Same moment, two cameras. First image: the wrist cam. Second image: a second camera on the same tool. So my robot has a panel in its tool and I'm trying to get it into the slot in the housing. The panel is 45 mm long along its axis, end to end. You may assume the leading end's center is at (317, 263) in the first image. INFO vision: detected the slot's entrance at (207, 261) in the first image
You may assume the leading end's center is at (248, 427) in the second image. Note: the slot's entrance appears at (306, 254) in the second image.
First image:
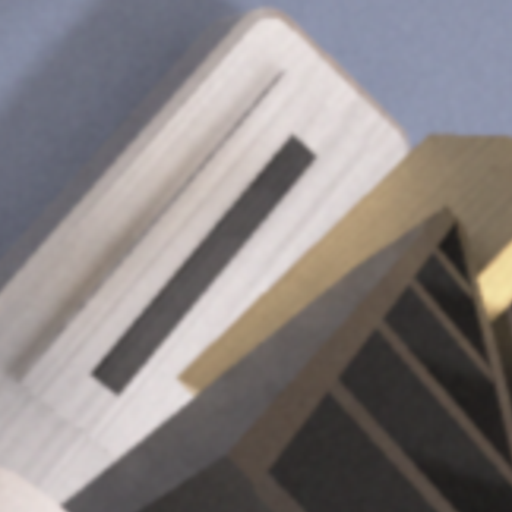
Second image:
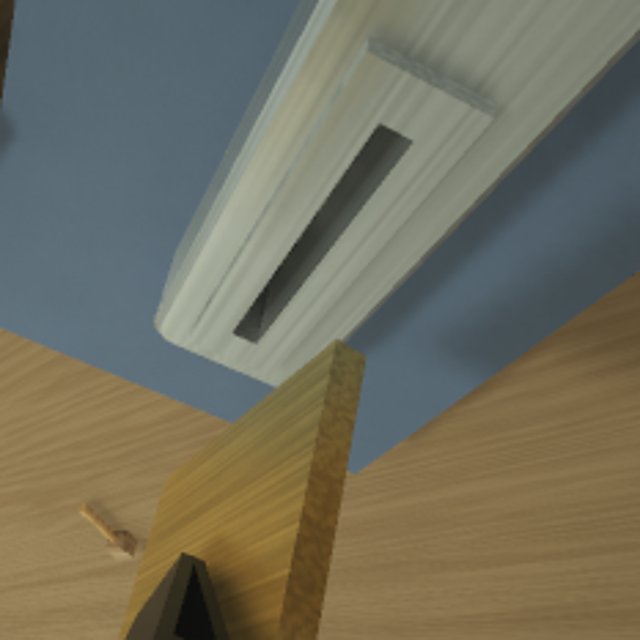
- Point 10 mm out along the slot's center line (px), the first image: (227, 266)
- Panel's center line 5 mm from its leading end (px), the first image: (332, 267)
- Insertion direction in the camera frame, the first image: [-0.46, -0.04, 0.88]
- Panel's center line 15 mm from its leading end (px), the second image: (228, 507)
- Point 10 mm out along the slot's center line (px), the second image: (297, 297)
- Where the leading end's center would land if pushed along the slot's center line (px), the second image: (283, 268)
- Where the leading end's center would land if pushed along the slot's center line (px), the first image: (235, 246)
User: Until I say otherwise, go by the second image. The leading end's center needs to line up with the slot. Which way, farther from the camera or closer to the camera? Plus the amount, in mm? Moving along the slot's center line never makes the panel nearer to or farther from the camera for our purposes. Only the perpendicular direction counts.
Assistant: 4 mm closer
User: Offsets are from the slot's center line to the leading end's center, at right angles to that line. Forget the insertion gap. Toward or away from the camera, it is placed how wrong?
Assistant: Too far away from the camera
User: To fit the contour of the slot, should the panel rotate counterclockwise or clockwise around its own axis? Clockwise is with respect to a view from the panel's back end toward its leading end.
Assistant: Counterclockwise
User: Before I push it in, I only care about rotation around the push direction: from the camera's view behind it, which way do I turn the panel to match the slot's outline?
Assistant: Counterclockwise
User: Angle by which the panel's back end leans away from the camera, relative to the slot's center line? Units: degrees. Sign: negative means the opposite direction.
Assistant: -1
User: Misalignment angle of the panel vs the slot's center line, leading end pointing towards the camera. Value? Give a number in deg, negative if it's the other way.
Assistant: -1
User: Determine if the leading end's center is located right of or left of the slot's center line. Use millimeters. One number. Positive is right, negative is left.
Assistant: -3
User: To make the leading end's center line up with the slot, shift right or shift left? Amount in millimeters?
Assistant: 3 mm right
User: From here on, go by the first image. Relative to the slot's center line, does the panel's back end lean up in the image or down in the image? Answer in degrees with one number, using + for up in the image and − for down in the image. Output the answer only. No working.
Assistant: -1
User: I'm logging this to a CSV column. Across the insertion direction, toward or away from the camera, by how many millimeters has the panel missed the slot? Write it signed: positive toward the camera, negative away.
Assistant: -4
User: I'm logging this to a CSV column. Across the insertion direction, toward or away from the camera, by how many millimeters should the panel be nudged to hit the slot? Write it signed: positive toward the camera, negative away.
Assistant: 4
